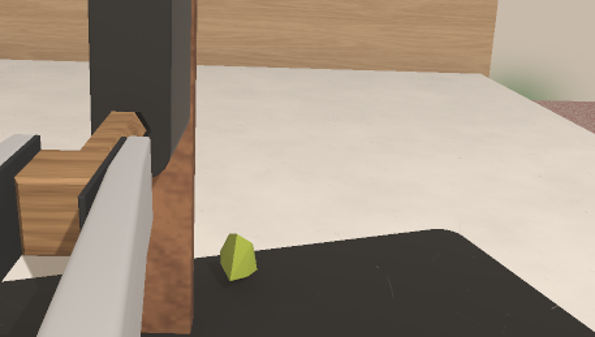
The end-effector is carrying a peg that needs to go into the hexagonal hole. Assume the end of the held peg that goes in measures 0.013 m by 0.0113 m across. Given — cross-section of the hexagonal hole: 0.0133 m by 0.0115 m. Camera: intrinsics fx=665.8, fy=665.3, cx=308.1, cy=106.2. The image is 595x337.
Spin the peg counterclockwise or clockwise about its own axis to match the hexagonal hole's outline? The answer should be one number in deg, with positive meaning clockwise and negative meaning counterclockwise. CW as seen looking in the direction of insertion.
1
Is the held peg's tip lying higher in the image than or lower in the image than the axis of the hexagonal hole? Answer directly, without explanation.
Higher
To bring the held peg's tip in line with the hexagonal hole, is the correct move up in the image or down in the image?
Down
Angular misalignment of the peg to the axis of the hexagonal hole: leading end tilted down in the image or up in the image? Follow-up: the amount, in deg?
3 deg up
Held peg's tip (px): [123, 129]
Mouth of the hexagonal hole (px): [129, 129]
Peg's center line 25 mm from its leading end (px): [102, 161]
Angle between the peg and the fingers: 1 deg
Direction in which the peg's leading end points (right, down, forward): [-0.04, -0.29, 0.96]
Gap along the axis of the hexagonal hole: 8.1 mm
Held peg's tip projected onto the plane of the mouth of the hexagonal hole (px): [129, 122]
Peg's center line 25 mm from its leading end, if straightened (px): [101, 156]
